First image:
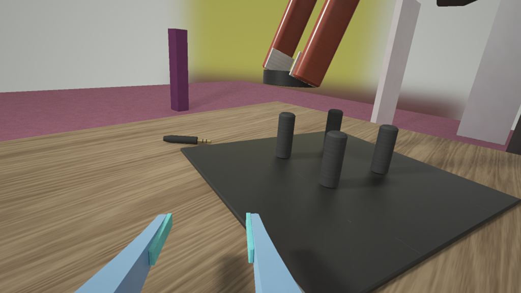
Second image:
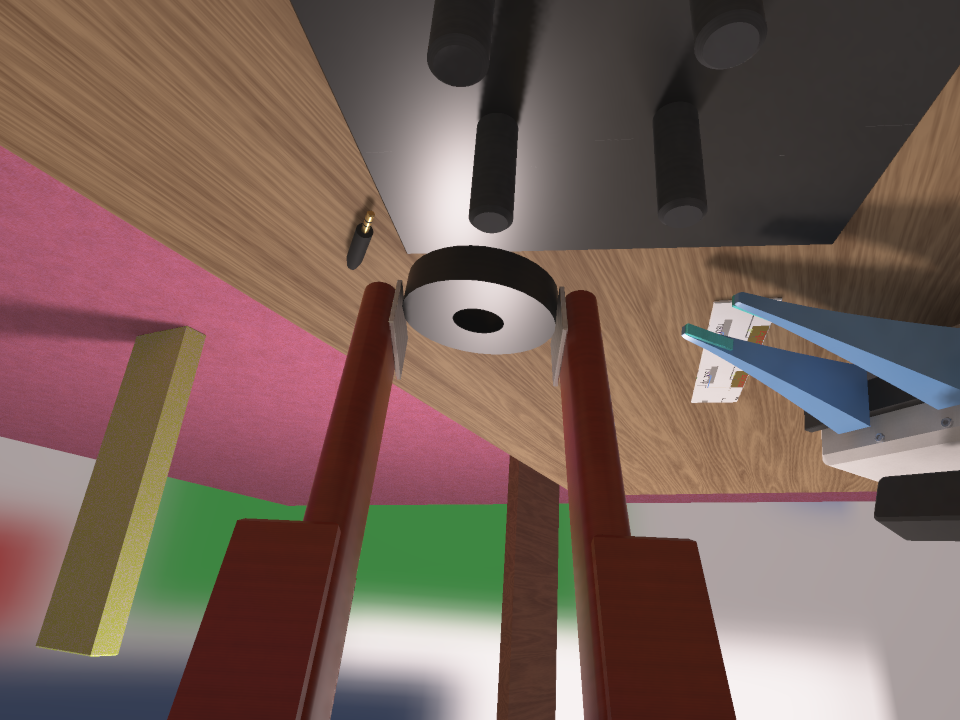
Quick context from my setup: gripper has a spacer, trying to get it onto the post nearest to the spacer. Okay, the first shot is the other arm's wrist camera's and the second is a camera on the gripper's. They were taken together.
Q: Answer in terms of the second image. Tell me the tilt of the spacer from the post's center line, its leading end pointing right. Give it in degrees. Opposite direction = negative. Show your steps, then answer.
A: Leading end at (482,289)
10 mm back along its center line: (478,318)
If it were straight, that would be at (480,319)
The difference has a component of 2.1 px left
At about 3.42 px/mm, that's 2.1 / 3.42 = 0.6 mm
Its tail end leans asin(0.6 / 10) = 3° that way, so its leading end points right
=> +3
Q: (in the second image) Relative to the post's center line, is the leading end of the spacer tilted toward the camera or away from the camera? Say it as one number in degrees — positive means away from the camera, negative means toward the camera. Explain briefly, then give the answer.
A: If it were straight, the spacer would be seen about 60° from end-on
It's seen about 59° from end-on
Its tail end leans 60 - 59 = 1° toward the camera, so its leading end points away from the camera
=> +1
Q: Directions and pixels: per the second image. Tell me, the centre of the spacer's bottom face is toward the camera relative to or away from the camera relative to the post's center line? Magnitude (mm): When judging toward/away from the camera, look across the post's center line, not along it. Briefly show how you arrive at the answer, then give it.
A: The second image: leading end at (482,289), post at (490,223)
The first image: leading end at (289,85), post at (287,113)
Let g be the gap along the axis, d the offset away from the second image's camera, and s the offset to the right in the second image
s ≈ -0.8 mm
In the second image it looks 19.3 mm out along the axis: 0.81 g + 0.59 d = 19.3
In the first image it looks -0.7 mm across the axis (right is positive): -0.89 d + 0.46 s = -0.7
Solving: g = 23.6 mm, d = 0.4 mm
=> 0.4 mm away
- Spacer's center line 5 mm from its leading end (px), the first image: (290,78)
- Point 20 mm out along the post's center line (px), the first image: (290,89)
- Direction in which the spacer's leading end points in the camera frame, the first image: [-0.07, 0.96, 0.28]
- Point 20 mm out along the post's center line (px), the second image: (486,278)
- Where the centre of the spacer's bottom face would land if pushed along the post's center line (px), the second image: (487,223)
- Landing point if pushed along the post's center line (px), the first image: (286,113)
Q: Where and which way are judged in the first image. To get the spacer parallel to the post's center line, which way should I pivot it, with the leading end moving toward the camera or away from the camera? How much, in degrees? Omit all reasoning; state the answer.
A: 4° away
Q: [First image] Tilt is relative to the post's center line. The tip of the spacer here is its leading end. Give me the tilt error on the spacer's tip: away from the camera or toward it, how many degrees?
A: Toward the camera, 4°
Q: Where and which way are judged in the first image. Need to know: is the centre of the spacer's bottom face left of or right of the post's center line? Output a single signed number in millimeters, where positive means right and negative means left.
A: -0.7
